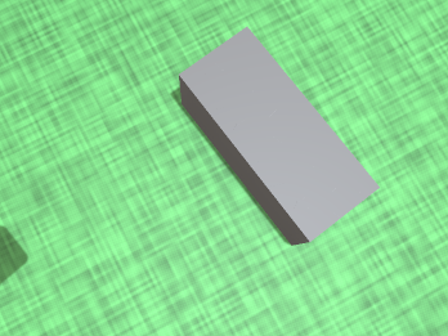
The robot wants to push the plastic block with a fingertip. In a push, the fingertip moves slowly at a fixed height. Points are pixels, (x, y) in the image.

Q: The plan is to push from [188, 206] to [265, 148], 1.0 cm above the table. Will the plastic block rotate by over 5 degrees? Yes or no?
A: No
